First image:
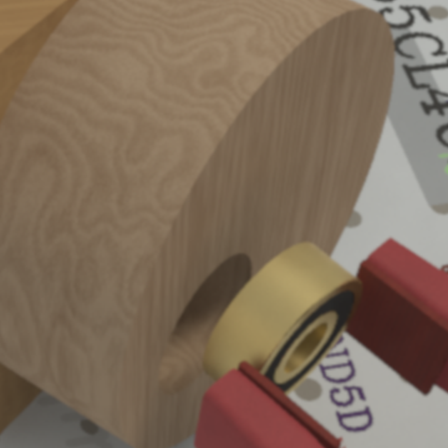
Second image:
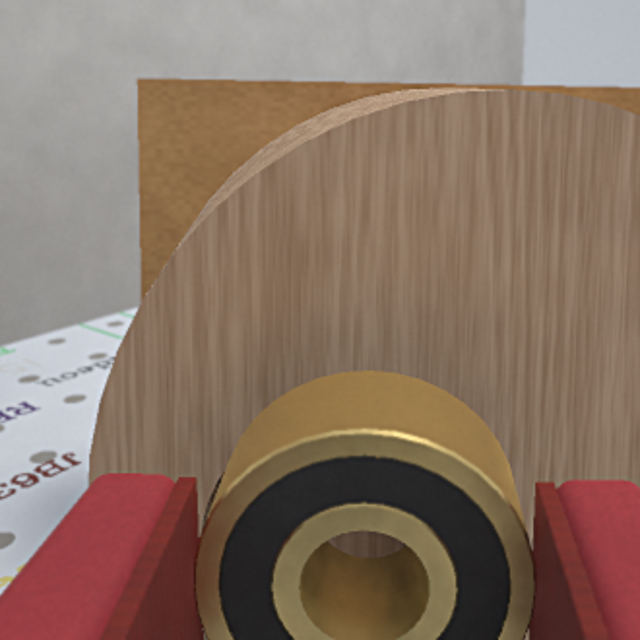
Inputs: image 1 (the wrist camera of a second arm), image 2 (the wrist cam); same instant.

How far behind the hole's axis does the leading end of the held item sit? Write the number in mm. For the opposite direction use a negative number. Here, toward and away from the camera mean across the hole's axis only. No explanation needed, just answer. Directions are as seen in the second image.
-10
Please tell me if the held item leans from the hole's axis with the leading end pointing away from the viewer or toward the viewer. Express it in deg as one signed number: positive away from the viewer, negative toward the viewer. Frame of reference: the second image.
-3
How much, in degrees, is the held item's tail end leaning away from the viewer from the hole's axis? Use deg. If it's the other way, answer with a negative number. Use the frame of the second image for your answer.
3
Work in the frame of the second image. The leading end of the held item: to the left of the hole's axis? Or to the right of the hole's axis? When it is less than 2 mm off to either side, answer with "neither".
Right
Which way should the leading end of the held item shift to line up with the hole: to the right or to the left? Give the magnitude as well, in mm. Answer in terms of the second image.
5 mm left
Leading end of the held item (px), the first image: (260, 310)
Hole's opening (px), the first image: (206, 325)
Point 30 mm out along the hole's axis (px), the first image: (318, 390)
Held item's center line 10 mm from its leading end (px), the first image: (294, 338)
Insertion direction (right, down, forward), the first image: [-0.80, -0.51, 0.32]
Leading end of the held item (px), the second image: (368, 508)
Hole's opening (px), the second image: (335, 535)
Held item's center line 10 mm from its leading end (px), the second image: (365, 566)
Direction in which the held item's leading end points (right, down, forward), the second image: [0.01, -0.17, 0.98]
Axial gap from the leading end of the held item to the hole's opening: 11 mm
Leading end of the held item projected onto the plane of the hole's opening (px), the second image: (359, 461)
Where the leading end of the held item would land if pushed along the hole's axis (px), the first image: (217, 286)
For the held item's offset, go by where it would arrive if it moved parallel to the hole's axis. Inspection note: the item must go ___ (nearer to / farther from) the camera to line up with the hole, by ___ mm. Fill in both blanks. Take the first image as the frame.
Farther from, 7 mm
